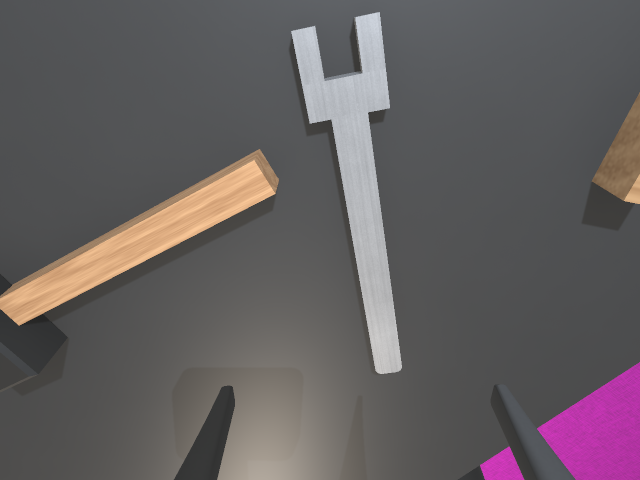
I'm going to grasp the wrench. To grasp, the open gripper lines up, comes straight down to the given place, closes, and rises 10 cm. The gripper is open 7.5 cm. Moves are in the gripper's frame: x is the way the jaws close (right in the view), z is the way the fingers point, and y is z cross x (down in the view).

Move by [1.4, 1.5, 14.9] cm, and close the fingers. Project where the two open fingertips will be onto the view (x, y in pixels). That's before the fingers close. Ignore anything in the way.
[304, 219] and [425, 218]

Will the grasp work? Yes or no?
Yes
